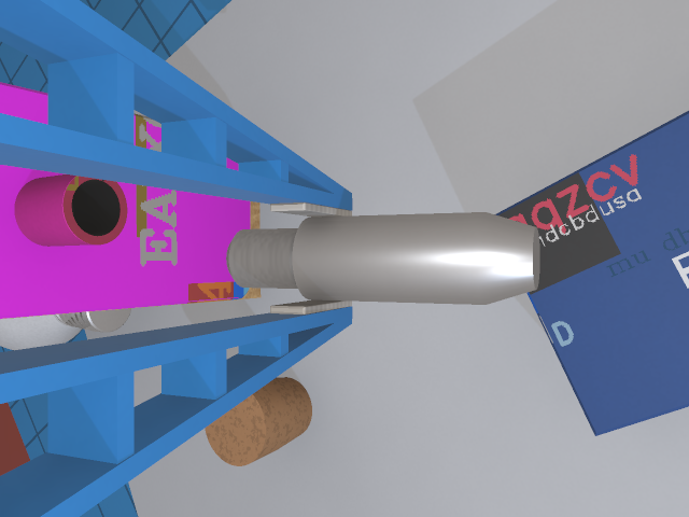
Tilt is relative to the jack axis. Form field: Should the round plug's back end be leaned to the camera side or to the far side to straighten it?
The back end should be leaned 9° to the camera side.
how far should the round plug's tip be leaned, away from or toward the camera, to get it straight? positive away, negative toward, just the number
+9°
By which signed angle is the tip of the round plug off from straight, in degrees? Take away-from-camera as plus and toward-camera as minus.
-9°
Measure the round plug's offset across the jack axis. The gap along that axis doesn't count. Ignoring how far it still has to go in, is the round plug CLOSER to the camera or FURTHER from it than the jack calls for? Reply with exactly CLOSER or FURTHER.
FURTHER
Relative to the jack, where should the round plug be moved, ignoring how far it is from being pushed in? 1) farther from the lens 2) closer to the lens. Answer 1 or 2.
2
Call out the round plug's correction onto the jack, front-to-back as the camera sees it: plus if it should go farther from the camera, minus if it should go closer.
-6.8 mm
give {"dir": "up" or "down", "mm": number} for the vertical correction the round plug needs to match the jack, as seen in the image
{"dir": "up", "mm": 10.1}
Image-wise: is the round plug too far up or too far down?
Too far down
